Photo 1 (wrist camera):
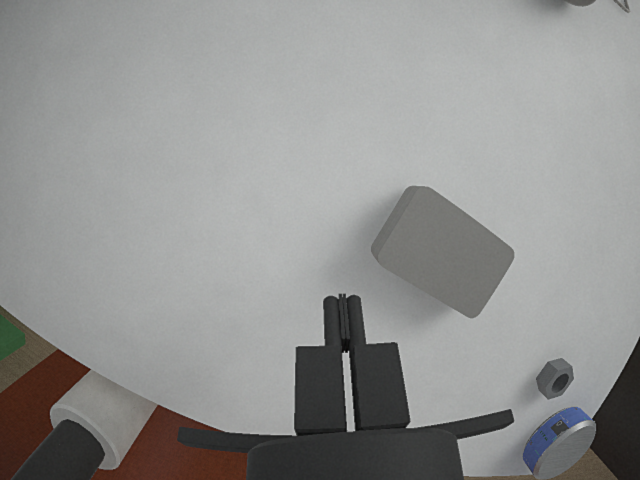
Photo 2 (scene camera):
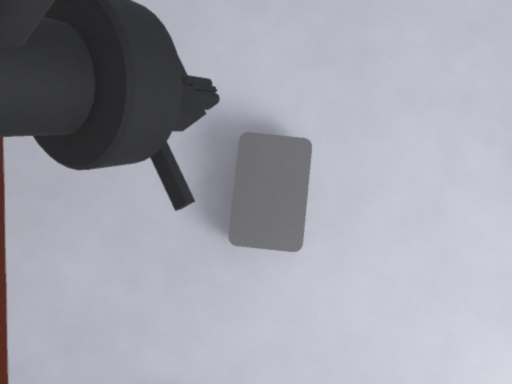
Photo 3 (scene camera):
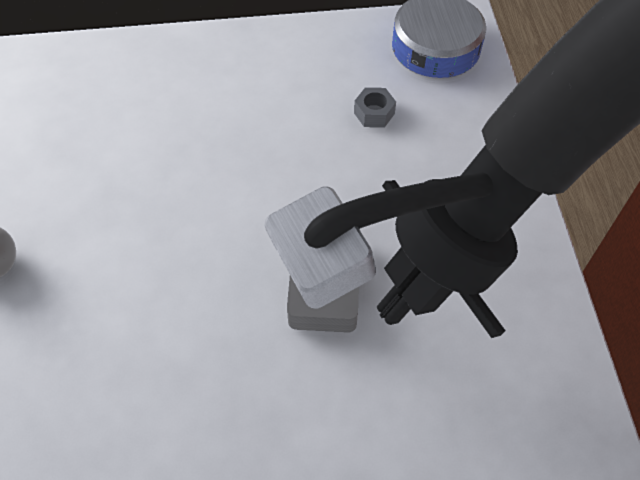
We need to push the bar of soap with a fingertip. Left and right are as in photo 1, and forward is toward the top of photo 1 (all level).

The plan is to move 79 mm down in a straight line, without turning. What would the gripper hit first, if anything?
The table
